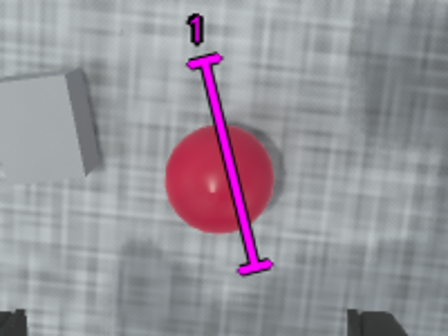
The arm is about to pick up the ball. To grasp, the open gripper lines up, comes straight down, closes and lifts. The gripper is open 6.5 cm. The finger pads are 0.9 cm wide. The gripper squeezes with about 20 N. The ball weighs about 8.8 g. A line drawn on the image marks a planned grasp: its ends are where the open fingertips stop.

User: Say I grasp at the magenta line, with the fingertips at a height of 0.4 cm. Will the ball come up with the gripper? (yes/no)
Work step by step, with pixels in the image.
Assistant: Open fingertips: [204, 61] and [255, 267]
Way in: clear.
The fingers overlap it by 2.7 cm from their tips.
Width at the pads: 2.9 cm
Once gripped, the pads press on it head-on.
Weight: about 8.8 g
Center of mass: [219, 178], 0.2 cm horizontally from the middle of where it's gripped
The pads can hold that.
Answer: yes
